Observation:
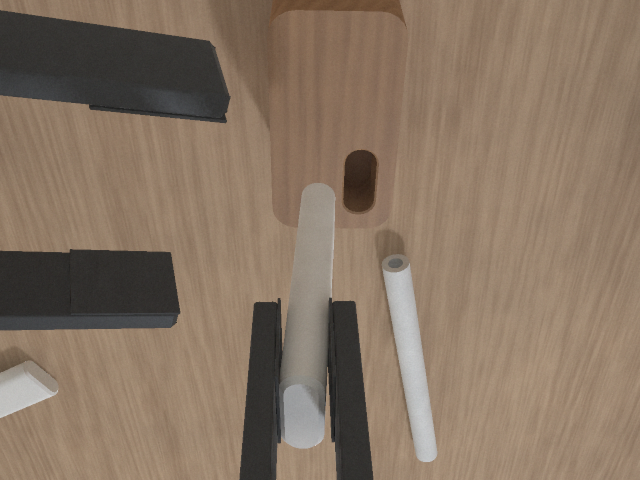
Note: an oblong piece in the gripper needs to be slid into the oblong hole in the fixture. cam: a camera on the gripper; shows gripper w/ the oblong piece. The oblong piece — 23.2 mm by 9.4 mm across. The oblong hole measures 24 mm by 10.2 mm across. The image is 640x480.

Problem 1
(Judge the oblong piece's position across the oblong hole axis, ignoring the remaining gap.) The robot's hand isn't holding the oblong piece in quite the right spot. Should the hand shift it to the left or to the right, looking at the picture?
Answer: It should shift it to the right.
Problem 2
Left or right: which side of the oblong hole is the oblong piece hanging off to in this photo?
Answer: left
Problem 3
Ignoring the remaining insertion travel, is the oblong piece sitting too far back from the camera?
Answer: No.
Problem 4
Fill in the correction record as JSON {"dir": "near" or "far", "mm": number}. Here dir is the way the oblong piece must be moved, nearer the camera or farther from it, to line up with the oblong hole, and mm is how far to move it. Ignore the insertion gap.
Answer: {"dir": "far", "mm": 8.1}
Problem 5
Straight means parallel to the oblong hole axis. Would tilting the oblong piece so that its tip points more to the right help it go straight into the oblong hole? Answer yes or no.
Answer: no
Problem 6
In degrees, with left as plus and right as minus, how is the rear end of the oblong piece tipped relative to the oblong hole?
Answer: +3°
